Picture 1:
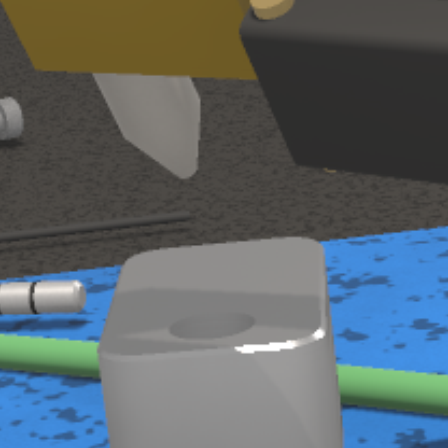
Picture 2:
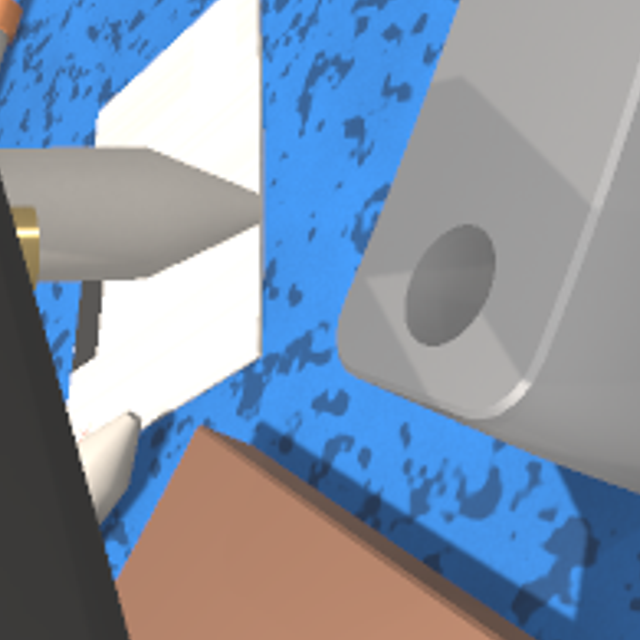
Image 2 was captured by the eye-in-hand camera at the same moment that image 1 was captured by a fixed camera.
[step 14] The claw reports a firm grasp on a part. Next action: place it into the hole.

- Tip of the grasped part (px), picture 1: [187, 171]
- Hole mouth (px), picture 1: [211, 325]
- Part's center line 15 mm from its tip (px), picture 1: [149, 92]
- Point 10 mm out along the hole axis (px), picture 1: [203, 259]
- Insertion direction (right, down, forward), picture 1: [0.14, 0.97, 0.21]
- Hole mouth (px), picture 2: [449, 284]
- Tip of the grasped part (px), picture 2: [257, 208]
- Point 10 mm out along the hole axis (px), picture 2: [376, 248]
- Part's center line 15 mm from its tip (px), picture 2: [96, 213]
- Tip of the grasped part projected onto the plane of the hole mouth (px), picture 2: [438, 298]
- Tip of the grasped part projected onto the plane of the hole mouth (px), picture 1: [206, 329]
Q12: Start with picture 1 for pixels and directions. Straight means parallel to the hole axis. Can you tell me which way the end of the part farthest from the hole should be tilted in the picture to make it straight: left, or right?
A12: Right
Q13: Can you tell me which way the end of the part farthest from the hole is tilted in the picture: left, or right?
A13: Left
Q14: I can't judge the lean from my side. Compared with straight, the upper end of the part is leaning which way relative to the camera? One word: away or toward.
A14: toward
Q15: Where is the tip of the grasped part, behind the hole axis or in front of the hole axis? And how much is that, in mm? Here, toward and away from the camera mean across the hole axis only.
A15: In front, 1.5 mm
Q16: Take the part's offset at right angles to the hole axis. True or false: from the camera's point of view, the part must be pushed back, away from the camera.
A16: True
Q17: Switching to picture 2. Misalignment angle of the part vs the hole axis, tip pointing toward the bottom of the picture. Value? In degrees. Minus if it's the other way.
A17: -26.7
